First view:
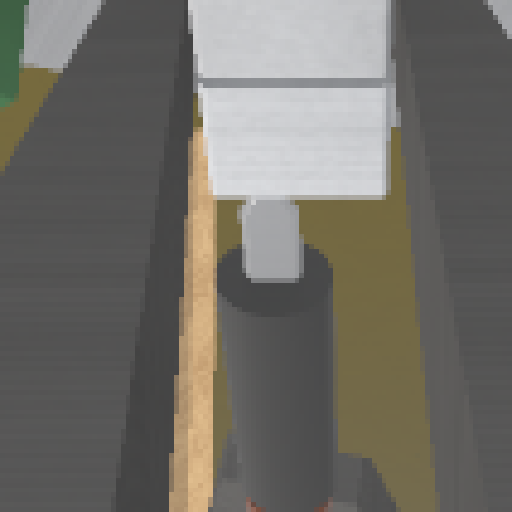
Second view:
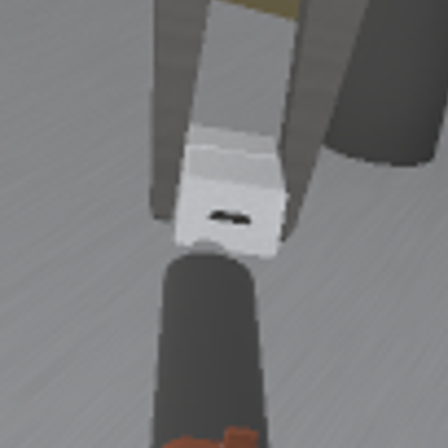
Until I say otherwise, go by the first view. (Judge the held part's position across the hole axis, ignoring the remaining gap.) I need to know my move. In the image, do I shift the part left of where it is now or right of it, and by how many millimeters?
Right of it, 2.3 mm
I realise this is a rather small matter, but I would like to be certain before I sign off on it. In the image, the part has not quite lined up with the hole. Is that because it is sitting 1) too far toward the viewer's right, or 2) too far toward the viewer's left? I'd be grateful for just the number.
2
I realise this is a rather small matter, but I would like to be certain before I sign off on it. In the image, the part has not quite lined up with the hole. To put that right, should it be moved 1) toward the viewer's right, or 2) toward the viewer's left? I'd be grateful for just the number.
1
